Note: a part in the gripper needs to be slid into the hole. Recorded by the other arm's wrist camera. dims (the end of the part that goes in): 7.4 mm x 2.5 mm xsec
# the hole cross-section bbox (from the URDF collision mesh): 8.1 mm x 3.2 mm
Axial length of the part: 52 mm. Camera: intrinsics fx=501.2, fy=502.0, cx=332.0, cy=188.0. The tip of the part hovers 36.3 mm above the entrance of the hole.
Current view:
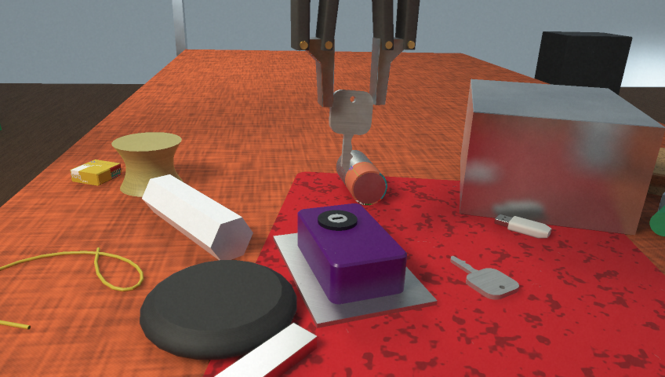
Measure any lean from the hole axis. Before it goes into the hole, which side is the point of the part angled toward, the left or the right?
It's angled toward the left.

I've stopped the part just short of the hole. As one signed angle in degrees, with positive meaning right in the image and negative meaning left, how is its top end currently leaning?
2°

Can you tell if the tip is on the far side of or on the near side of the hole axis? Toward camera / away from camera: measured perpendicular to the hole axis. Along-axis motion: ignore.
Near side

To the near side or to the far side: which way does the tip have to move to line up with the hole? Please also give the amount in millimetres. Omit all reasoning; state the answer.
3.6 mm to the far side

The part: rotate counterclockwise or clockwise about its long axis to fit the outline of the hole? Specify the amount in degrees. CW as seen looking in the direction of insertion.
Unclear from this view: somewhere between 3 degrees clockwise and 39 degrees counterclockwise. I'd look again from closer, or from another side.

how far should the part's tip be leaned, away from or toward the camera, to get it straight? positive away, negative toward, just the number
+11°

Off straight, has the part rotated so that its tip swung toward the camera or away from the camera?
Toward the camera

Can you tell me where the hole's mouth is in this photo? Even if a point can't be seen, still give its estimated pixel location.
x=337, y=218

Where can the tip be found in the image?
x=346, y=170

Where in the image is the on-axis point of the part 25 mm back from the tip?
x=349, y=132

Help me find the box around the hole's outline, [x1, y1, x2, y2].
[331, 216, 343, 219]

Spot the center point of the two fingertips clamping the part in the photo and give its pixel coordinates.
x=351, y=103

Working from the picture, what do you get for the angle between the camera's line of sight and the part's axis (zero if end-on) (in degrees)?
81

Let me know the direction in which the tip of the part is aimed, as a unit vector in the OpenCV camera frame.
[-0.08, 0.98, 0.19]

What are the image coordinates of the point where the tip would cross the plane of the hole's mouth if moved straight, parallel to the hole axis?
x=344, y=220

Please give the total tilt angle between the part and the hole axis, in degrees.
11
